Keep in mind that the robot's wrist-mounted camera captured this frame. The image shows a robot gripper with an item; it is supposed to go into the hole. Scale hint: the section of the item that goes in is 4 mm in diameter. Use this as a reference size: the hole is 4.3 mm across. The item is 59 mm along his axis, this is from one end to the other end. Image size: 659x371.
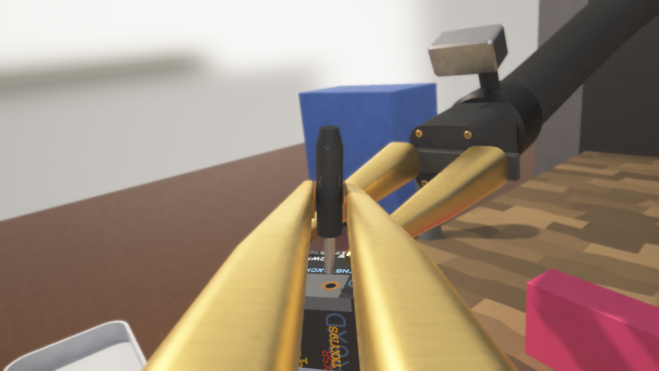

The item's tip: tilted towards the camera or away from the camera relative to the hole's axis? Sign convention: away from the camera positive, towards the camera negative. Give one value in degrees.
7.6

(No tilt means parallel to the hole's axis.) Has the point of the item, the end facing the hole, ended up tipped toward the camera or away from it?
Away from it

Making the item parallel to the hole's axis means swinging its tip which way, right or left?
right

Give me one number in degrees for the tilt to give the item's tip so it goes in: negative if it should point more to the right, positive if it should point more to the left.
-4.8°

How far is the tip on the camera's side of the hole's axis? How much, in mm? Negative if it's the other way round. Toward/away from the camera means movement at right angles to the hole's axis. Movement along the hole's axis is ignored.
1
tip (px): [329, 272]
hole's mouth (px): [330, 285]
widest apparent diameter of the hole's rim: 11 px
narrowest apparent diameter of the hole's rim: 5 px
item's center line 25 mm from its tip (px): [329, 215]
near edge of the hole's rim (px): [331, 288]
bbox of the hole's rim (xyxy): [325, 283, 335, 288]
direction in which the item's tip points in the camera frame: [0.00, 0.94, 0.34]
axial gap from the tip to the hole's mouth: 6 mm
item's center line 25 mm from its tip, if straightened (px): [323, 213]
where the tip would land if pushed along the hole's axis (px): [330, 286]
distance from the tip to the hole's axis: 1 mm
